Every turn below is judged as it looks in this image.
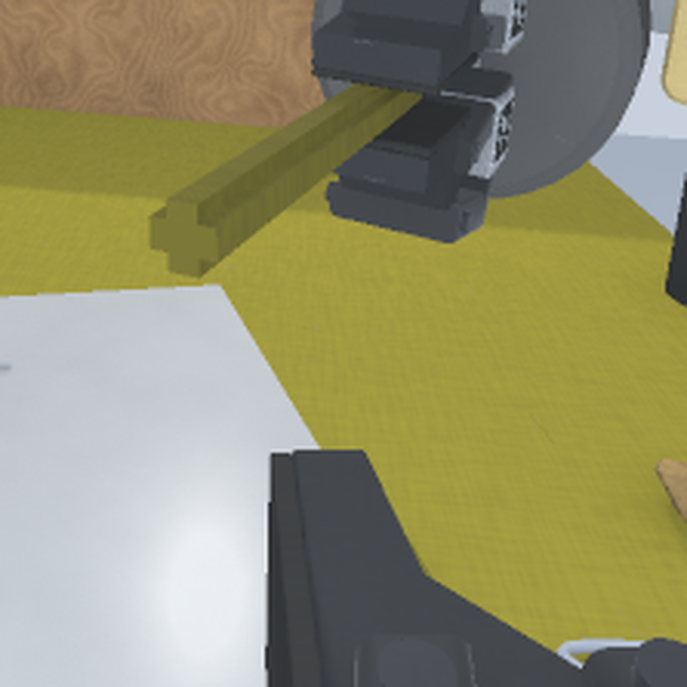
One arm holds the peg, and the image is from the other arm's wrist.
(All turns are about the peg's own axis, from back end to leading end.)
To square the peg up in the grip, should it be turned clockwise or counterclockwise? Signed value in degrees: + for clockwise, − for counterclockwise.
5
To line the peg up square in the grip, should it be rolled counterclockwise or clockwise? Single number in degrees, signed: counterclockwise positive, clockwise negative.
-5
